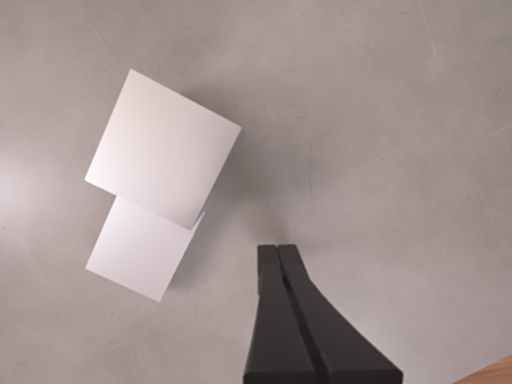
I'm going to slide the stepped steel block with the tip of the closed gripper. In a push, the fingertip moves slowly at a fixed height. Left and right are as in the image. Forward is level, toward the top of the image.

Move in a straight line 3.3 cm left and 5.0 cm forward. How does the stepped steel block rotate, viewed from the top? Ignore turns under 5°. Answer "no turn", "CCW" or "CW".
CCW

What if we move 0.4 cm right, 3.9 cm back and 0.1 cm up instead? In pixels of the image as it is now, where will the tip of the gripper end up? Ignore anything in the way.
(284, 325)
